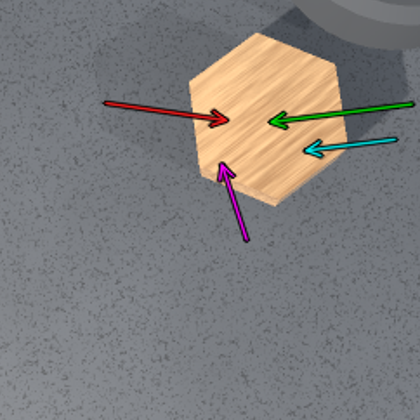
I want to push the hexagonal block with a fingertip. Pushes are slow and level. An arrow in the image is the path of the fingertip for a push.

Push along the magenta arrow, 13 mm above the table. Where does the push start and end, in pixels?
From [246, 240] to [222, 165]

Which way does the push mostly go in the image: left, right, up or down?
up

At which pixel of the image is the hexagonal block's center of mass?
[266, 121]

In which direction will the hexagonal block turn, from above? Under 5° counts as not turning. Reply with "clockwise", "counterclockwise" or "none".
clockwise
